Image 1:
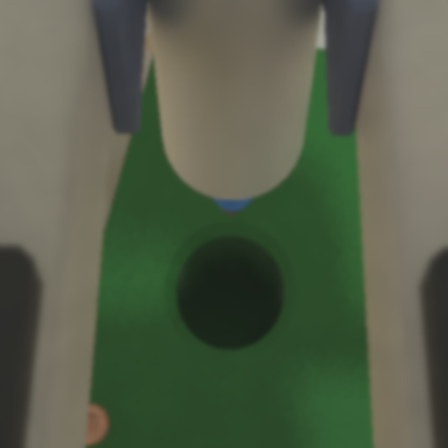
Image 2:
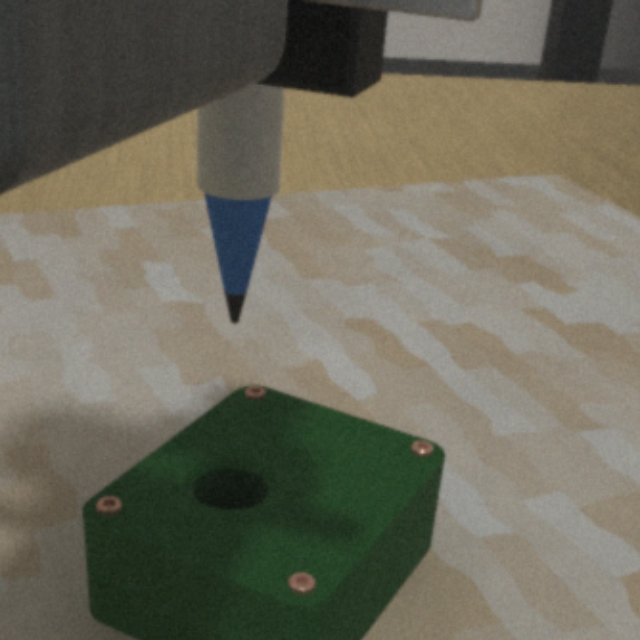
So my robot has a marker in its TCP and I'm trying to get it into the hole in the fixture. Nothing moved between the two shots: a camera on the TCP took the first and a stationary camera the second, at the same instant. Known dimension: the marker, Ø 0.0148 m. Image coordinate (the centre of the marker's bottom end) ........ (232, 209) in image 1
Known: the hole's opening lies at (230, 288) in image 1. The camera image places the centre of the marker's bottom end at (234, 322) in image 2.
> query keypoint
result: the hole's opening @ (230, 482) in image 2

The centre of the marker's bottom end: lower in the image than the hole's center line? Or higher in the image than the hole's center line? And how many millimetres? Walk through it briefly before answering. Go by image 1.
Leading end at (232, 209), hole at (230, 288)
Gap along the axis ≈ 37.3 mm
Pushed straight in, it lands at (231, 291)
Its miss has a component of 2.7 px toward the bottom of the picture
Scale that way ≈ 7.15 px/mm
Offset = 2.7 / 7.15 = 0.4 mm
Answer: lower, 0.4 mm

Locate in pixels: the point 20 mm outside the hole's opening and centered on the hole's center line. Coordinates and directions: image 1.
(230, 248)

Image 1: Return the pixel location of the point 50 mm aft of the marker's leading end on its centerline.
(235, 30)

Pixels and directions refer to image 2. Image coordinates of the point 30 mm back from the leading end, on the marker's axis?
(238, 165)

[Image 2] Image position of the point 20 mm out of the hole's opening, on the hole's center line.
(232, 399)

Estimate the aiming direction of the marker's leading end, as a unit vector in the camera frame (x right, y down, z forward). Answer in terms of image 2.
[-0.07, 0.84, 0.54]

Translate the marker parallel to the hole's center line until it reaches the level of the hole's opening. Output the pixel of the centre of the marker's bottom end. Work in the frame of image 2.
(230, 483)

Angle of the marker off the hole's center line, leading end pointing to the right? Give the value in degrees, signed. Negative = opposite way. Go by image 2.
0
